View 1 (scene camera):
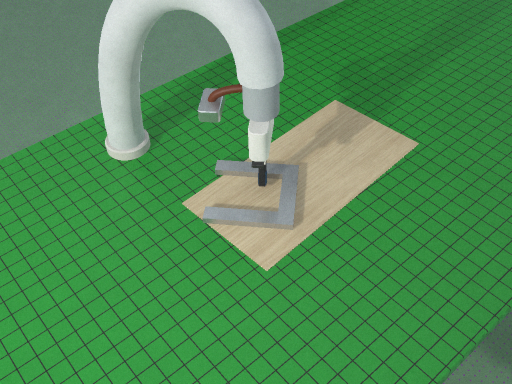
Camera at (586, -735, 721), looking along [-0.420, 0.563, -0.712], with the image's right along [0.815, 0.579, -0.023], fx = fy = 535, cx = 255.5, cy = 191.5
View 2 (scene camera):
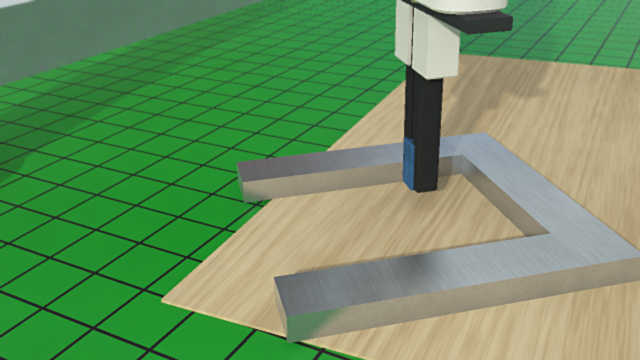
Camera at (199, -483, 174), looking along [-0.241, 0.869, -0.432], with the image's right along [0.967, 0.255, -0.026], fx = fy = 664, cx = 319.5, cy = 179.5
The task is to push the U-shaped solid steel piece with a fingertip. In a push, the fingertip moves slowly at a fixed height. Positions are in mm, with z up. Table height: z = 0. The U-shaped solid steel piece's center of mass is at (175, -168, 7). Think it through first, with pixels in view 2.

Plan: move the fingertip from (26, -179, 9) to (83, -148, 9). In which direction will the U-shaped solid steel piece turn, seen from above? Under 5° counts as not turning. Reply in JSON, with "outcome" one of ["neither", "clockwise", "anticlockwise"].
Center of mass: (437, 208)
Path: (169, 188) to (282, 174)
Looking along the push, its line passes 61 mm left of the center of mass.
Pushing on the left turns it clockwise.
Answer: {"outcome": "clockwise"}
